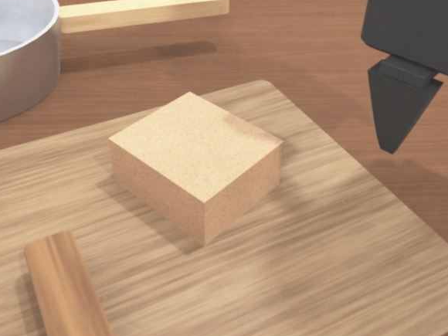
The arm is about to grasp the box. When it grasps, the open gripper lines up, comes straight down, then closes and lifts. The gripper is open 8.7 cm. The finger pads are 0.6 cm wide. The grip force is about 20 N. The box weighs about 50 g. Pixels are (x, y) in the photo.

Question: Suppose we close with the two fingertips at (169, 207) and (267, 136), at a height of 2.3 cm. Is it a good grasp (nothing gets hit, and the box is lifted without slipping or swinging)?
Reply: Yes.
